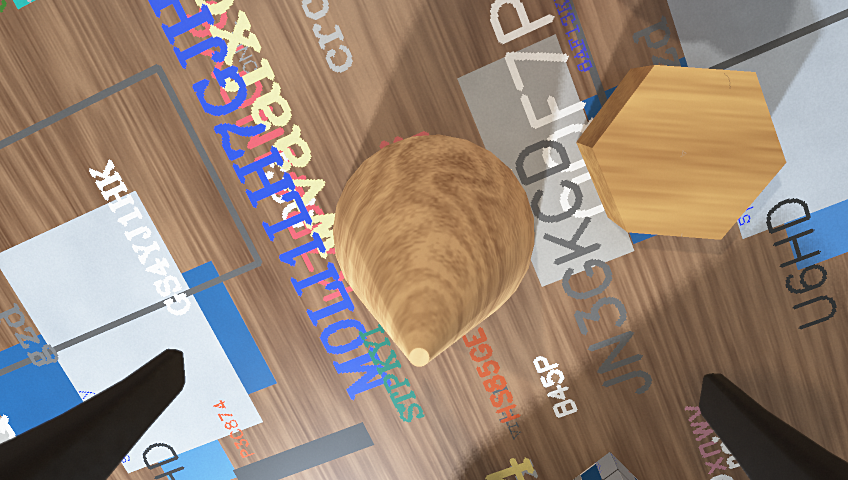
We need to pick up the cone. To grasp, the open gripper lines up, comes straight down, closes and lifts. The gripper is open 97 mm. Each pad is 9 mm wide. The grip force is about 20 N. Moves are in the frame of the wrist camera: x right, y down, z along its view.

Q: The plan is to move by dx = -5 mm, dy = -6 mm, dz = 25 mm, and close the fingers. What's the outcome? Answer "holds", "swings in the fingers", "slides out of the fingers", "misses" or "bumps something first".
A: holds

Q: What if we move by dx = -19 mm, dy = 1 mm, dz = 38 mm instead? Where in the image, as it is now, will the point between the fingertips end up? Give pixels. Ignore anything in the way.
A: (359, 345)

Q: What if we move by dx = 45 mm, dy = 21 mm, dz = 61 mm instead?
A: (587, 399)
